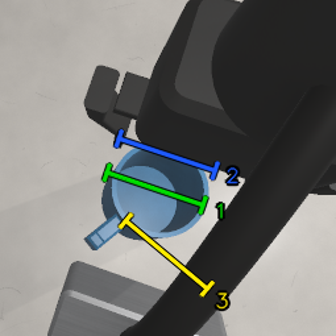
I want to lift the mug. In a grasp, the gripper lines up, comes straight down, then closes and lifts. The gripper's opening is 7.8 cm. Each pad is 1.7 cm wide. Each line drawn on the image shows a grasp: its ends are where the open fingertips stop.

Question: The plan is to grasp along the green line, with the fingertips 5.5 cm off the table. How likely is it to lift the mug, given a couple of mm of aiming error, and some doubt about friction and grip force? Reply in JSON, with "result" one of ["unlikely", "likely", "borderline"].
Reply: {"result": "likely"}
